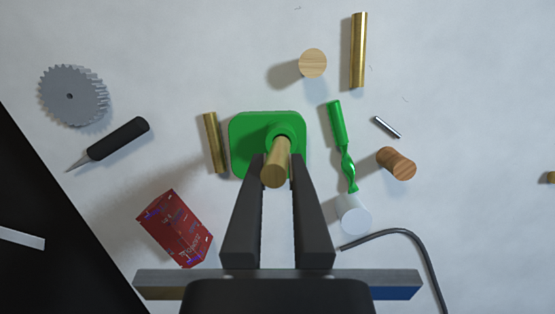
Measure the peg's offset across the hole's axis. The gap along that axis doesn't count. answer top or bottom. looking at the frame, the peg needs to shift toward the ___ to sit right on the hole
bottom

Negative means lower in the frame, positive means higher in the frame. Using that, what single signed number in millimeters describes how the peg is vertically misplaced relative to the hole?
+3.4 mm

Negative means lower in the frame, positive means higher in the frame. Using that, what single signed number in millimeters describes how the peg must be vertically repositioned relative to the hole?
-3.4 mm

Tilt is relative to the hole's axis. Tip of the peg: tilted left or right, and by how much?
Right by 5°

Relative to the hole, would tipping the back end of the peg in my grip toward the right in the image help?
Yes

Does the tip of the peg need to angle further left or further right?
Further left
